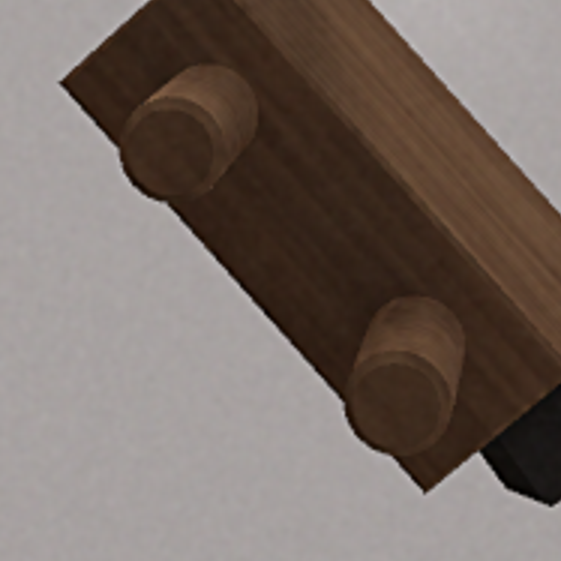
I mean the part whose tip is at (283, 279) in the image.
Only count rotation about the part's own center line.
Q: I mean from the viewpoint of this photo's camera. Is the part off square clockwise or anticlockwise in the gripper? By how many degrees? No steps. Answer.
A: 6° anticlockwise
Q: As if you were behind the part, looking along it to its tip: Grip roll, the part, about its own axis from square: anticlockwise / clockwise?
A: clockwise
